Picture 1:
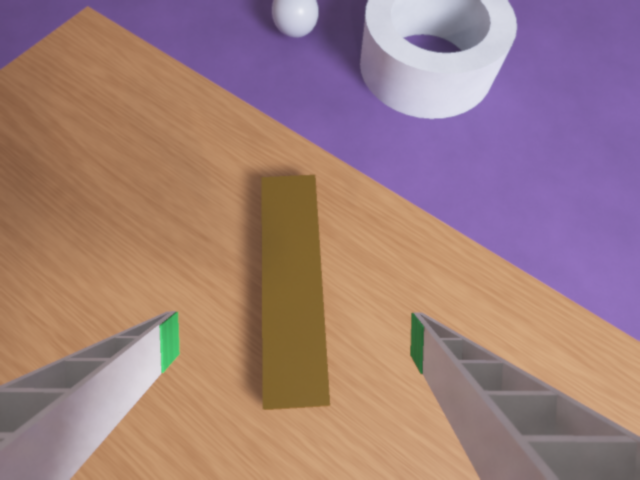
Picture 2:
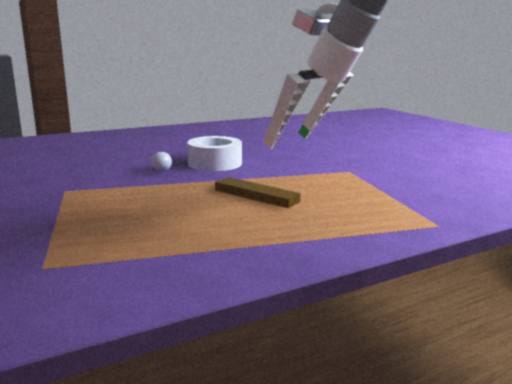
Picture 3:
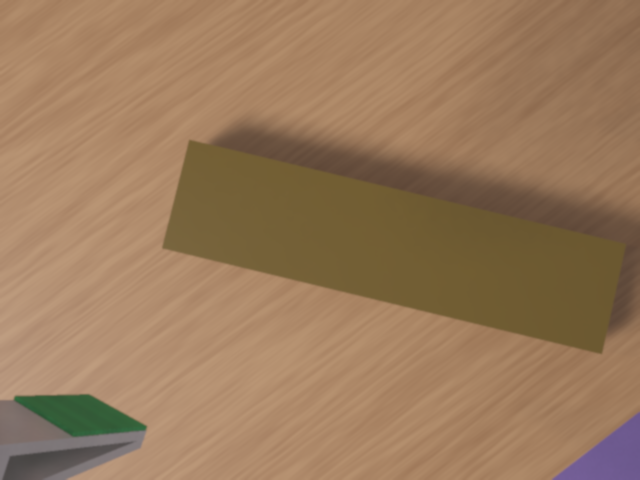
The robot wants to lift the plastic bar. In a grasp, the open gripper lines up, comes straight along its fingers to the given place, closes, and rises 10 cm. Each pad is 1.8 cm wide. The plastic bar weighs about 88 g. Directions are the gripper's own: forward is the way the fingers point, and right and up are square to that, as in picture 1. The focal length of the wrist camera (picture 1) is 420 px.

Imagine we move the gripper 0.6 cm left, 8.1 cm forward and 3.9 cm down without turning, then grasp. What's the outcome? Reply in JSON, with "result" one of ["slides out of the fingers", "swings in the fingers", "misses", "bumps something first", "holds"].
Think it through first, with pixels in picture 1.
Open fingertips: [216, 350] and [369, 350]
Their height above the table: 1.6 cm
Way in: clear.
The fingers overlap it by 0.5 cm from their tips.
Width at the pads: 3.8 cm
Once gripped, the pads press on it about 5° from head-on.
Weight: about 88 g
Center of mass: [292, 282]
The pads can hold that.
Answer: {"result": "holds"}

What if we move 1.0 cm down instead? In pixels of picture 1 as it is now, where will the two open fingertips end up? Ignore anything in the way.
[180, 355] and [409, 357]

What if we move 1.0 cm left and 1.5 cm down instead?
[156, 369] and [385, 371]

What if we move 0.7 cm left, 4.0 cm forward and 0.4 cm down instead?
[193, 313] and [379, 314]

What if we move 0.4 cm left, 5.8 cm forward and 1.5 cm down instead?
[208, 324] and [378, 324]
